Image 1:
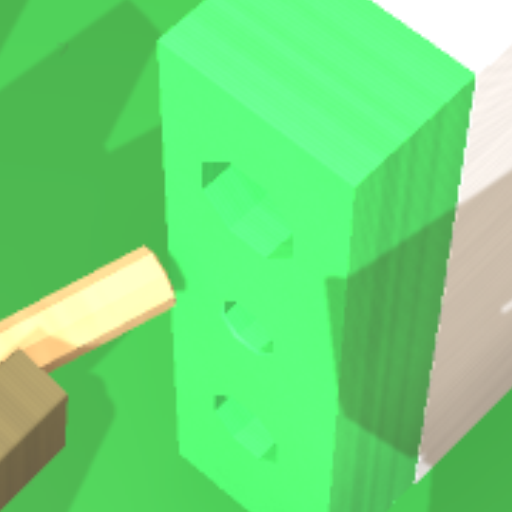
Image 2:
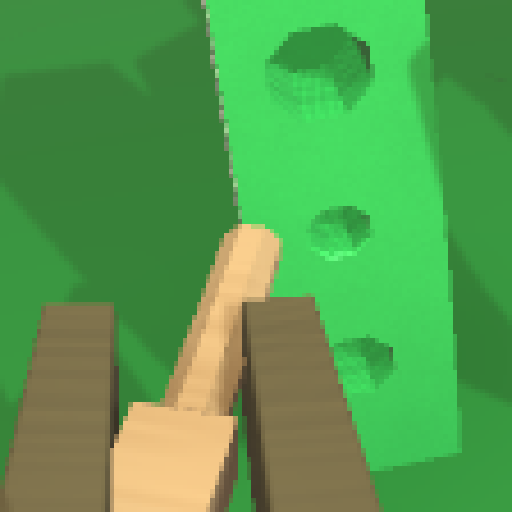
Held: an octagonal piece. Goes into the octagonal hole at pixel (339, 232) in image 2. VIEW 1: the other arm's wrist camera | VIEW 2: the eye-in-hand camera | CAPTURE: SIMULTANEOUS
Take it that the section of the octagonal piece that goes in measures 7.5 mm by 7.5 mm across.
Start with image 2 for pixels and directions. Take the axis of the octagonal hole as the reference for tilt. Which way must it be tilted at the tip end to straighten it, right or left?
left
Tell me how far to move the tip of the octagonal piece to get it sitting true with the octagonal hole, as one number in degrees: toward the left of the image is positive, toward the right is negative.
18.1°
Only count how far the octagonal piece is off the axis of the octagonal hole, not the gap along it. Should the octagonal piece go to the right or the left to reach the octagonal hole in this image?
The right
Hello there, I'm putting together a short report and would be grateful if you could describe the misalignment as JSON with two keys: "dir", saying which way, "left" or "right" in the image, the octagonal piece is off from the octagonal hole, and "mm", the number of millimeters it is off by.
{"dir": "left", "mm": 11.5}
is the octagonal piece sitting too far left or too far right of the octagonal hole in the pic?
too far left
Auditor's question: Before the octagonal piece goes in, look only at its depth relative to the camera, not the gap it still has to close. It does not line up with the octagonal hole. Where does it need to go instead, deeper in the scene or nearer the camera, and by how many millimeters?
Deeper in the scene, 3.2 mm
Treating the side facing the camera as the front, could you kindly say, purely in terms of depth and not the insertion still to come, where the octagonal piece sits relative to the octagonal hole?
In front of it
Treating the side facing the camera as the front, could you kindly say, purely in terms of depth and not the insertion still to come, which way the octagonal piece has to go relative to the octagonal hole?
Toward the back
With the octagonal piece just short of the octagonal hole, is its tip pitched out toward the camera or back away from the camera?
Out toward the camera
